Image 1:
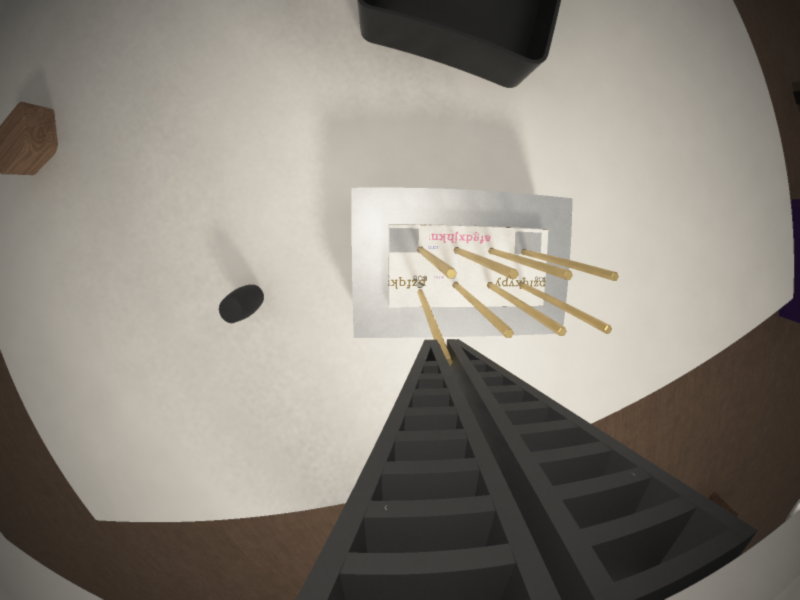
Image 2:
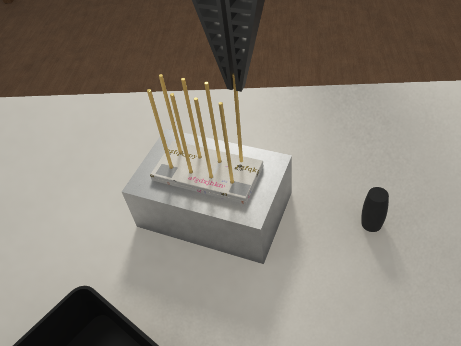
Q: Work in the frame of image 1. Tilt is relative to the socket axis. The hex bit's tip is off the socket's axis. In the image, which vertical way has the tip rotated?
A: Up
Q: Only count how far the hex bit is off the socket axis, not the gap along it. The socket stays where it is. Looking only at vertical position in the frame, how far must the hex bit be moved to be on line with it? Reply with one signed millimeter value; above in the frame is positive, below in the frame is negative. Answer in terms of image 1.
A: +2.8 mm
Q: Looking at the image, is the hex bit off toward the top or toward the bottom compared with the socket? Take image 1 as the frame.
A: It's off toward the bottom of the image.
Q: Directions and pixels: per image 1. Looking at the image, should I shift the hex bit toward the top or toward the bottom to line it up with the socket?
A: Shift it toward the top of the image.
